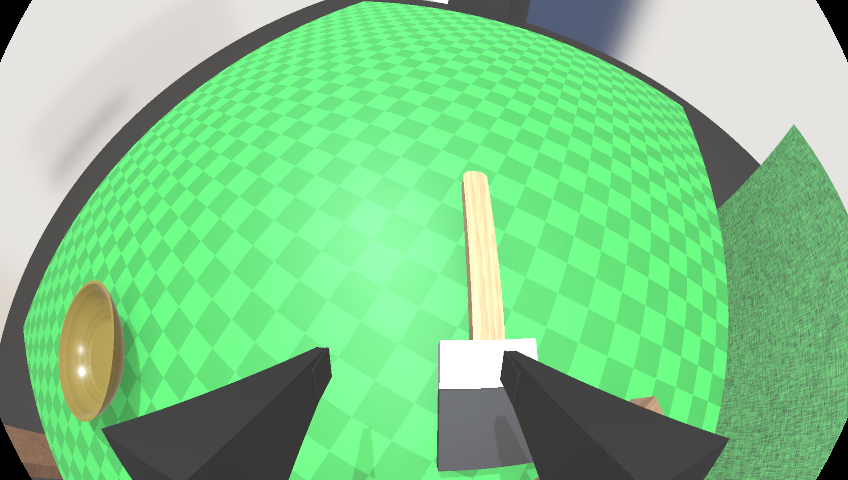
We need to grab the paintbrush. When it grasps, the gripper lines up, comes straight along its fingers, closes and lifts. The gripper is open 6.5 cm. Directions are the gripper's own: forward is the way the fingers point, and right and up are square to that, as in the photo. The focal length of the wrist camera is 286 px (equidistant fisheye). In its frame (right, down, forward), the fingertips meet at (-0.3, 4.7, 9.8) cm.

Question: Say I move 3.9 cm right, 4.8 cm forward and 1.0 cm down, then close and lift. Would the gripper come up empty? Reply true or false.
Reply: false

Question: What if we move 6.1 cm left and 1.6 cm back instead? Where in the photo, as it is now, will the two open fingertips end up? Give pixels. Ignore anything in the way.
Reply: (186, 355) and (329, 385)

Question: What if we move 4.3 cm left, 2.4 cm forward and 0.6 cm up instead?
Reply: (261, 317) and (392, 328)

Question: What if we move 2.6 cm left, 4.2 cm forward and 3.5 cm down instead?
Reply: (312, 375) and (426, 383)

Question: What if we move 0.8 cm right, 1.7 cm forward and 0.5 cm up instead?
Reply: (357, 335) and (508, 335)
